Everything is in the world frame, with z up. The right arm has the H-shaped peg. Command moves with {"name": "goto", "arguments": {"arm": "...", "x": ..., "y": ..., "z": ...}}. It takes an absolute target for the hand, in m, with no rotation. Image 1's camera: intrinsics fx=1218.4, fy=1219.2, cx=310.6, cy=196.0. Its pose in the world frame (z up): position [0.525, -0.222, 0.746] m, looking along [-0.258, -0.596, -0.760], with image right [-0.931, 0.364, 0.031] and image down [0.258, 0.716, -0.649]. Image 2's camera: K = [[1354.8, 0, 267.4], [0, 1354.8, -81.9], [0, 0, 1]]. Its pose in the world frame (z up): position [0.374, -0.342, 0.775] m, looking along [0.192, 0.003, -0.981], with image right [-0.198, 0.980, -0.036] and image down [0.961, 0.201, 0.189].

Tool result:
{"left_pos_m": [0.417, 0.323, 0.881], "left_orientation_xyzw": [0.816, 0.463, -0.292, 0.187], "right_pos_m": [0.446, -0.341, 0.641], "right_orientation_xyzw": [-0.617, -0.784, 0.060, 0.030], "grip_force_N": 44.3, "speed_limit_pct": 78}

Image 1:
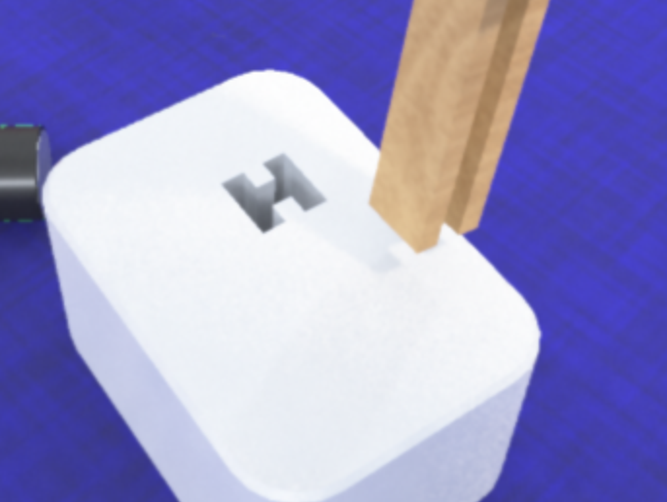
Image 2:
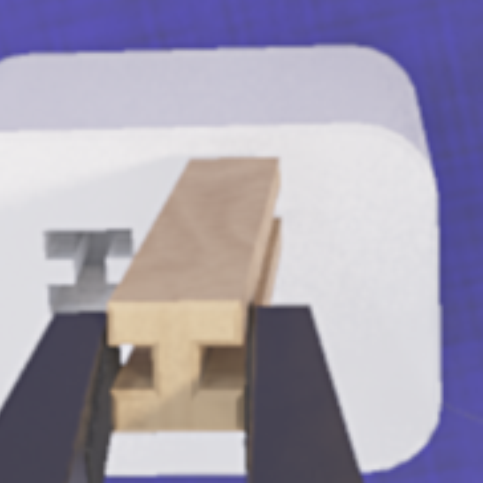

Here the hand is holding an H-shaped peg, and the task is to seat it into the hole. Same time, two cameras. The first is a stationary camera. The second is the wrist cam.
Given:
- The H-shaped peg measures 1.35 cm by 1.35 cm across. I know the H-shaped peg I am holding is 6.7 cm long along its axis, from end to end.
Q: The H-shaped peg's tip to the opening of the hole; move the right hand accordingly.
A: {"name": "goto", "arguments": {"arm": "right", "x": 0.466, "y": -0.361, "z": 0.634}}
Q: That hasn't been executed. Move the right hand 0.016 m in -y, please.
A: {"name": "goto", "arguments": {"arm": "right", "x": 0.446, "y": -0.357, "z": 0.641}}
